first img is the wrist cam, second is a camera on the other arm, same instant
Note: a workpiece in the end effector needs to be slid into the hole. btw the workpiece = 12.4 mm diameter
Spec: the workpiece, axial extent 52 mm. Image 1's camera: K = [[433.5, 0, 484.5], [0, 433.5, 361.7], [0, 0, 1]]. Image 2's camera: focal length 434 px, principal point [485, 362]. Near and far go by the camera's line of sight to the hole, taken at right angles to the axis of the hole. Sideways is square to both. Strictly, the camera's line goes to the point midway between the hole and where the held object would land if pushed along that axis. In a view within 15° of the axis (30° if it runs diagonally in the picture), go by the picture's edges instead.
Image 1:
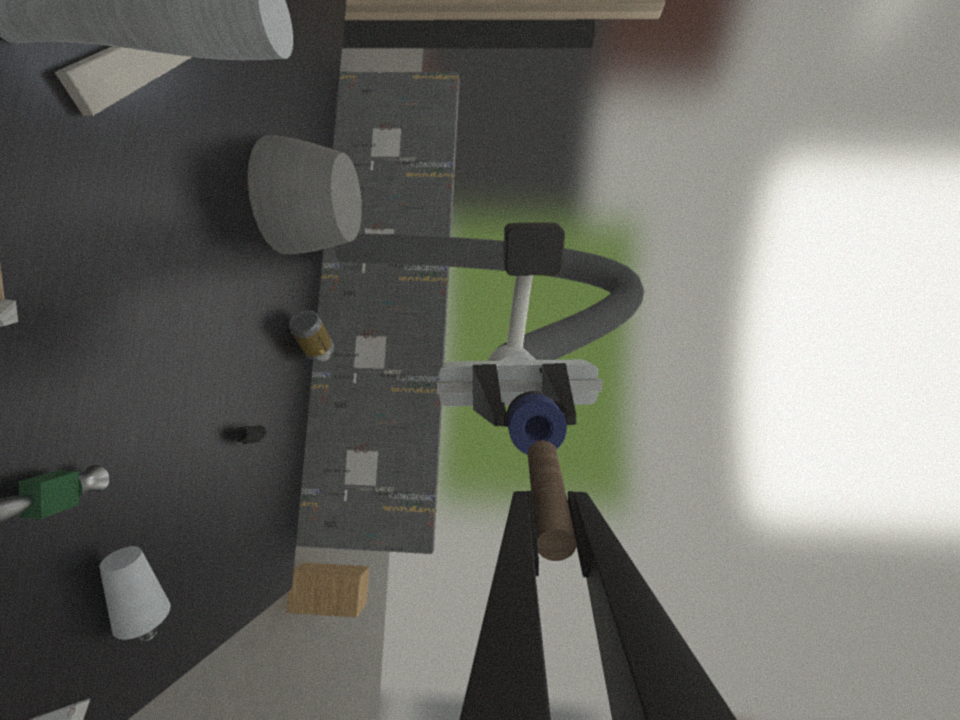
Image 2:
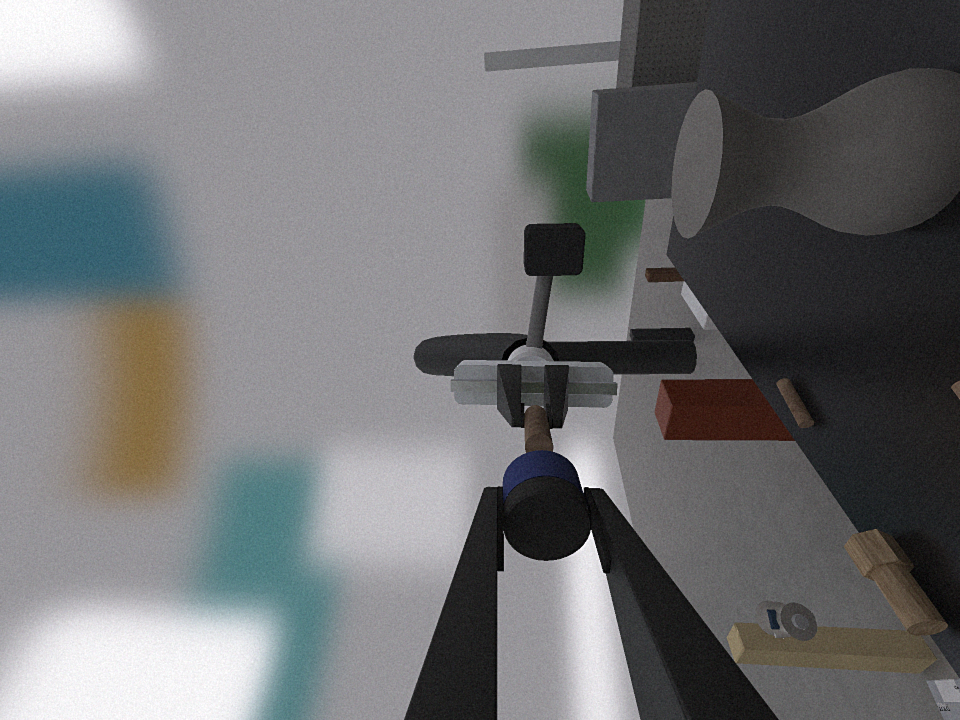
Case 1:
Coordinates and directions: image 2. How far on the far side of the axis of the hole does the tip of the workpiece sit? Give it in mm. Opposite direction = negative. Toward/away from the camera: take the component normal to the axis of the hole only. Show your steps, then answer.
Image 2: tip at [539, 447], hole at [540, 482]
Image 1: tip at [542, 453], hole at [538, 429]
Let g be the gap along the axis, d the offset away from image 2's camera, and s the offset to the right in image 2
s ≈ 1.6 mm
In image 2 it looks 14.6 mm out along the axis: 0.59 g - 0.81 d + 0.01 s = 14.6
In image 1 it looks 9.9 mm out along the axis: 0.31 g + 0.79 d - 0.54 s = 9.9
Solving: g = 28.2 mm, d = 2.6 mm
Answer: 2.6
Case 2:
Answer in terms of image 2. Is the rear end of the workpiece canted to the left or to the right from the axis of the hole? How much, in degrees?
Right, 1 deg
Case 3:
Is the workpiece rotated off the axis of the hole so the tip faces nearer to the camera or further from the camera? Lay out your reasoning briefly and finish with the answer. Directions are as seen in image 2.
Tip at [539, 447]
50 mm back along its center line: [535, 417]
If it were straight, that would be at [530, 398]
The difference has a component of 18.1 px further from the camera
At about 1.65 px/mm, that's 18.1 / 1.65 = 11.0 mm
Its rear end leans asin(11.0 / 50) = 13° that way, so its tip points nearer to the camera
Answer: Nearer
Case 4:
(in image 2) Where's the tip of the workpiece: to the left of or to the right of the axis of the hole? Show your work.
Tip at [539, 447], hole at [540, 482]
Gap along the axis ≈ 28.3 mm
Pushed straight in, it lands at [545, 487]
Its miss has a component of 4.4 px to the right
Scale that way ≈ 2.69 px/mm
Offset = 4.4 / 2.69 = 1.6 mm
Answer: Right
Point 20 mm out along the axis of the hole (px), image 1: [544, 441]
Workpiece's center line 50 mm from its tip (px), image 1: [555, 539]
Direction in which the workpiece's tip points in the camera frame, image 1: [0.04, -0.34, 0.94]
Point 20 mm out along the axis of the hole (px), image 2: [536, 453]
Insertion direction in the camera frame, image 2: [-0.03, 0.35, -0.94]
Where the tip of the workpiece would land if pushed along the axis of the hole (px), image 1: [533, 433]
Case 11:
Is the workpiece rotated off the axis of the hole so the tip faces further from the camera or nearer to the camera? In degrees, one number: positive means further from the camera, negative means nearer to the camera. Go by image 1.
-10
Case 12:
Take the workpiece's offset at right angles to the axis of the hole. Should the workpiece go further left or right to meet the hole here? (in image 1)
right
